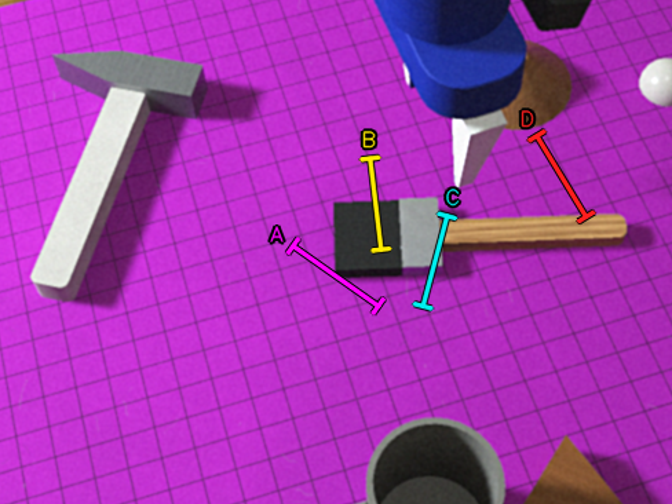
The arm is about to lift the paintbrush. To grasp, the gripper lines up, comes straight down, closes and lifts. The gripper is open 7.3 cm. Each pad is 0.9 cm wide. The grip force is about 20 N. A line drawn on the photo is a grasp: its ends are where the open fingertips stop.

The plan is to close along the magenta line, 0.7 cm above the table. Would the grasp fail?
Yes.
